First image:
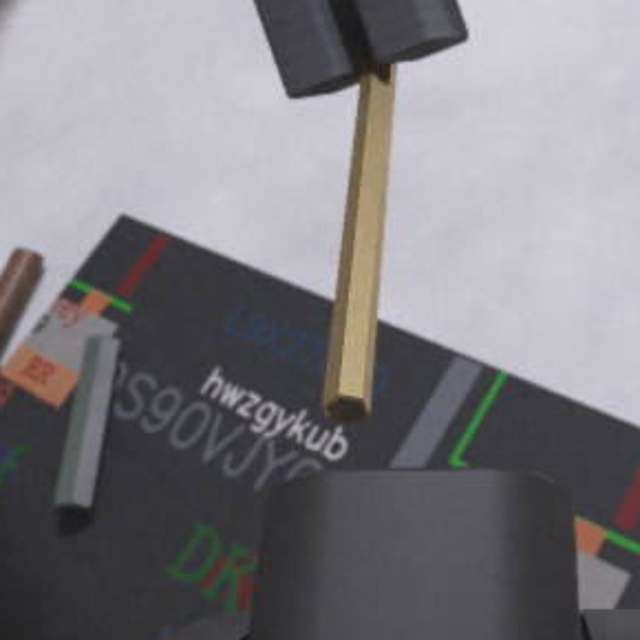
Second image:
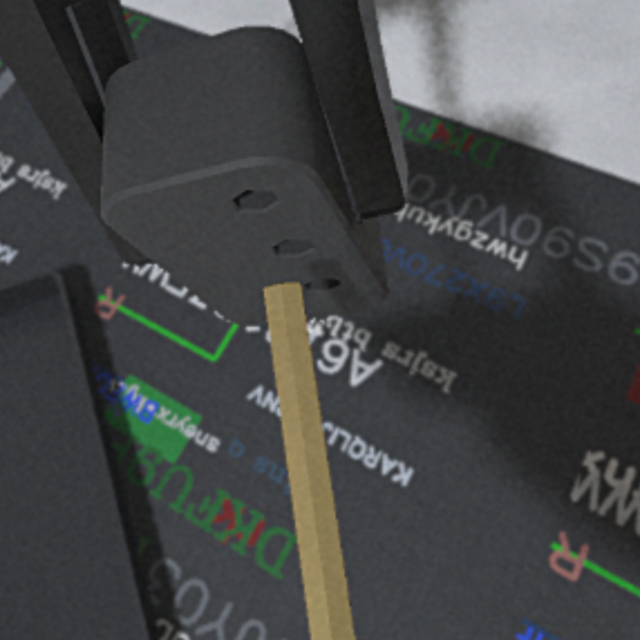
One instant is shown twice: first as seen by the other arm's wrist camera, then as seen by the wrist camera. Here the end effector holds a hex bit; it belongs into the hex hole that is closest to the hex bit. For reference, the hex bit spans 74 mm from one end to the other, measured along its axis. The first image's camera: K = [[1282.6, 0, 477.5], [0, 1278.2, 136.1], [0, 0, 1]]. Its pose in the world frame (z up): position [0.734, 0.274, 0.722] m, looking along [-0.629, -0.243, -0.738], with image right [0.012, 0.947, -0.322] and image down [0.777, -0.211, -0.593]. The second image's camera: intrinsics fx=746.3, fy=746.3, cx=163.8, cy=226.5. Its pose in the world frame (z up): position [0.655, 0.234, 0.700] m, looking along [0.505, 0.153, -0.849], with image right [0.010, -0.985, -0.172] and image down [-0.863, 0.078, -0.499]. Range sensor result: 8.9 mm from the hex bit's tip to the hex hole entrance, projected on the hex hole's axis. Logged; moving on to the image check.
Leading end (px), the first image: [345, 411]
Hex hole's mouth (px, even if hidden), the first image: [359, 509]
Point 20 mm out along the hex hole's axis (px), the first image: [375, 291]
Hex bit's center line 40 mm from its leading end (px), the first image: [375, 112]
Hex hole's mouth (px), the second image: [254, 202]
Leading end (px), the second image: [282, 285]
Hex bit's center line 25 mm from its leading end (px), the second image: [325, 580]
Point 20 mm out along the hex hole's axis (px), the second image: [267, 405]
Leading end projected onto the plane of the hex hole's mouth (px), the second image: [275, 202]
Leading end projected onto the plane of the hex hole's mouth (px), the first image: [336, 515]
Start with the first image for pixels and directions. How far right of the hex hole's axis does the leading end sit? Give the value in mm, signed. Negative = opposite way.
-1.7
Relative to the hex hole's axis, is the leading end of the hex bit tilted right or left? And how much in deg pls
0°
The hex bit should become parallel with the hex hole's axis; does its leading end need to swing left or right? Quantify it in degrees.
0°
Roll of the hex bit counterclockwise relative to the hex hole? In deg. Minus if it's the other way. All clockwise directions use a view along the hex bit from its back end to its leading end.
-12
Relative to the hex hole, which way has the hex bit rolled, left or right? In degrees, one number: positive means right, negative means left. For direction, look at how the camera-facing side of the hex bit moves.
-12
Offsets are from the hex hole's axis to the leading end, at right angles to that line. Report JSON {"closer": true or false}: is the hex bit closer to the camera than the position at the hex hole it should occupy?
{"closer": false}
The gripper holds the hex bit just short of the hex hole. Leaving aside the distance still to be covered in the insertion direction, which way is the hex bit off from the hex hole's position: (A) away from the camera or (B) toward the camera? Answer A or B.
A
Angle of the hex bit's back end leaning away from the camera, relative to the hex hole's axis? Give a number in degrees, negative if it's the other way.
10
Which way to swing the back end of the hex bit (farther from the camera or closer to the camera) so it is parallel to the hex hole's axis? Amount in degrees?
Closer, 10°
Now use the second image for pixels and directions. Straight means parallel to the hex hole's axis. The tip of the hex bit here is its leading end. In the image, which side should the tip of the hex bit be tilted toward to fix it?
Right
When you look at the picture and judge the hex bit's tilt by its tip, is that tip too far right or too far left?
The tip is too far left.
